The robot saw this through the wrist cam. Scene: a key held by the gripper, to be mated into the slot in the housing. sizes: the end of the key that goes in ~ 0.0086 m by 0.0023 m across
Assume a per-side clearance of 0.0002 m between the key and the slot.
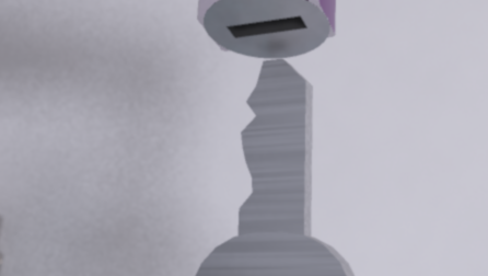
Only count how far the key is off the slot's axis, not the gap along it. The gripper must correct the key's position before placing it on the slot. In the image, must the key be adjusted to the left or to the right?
To the left

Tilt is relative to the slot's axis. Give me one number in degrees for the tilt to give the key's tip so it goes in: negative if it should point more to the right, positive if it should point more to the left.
-2°

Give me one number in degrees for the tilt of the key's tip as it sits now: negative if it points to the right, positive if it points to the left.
+2°

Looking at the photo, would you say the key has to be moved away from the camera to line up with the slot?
No

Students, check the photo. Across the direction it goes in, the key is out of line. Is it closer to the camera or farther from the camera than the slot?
Farther

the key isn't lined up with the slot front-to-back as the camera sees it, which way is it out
back, away from the camera

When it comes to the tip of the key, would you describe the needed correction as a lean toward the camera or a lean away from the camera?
Away

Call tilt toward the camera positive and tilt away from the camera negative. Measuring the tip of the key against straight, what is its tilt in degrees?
+12°

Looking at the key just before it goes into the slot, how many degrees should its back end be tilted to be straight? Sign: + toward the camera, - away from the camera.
+12°
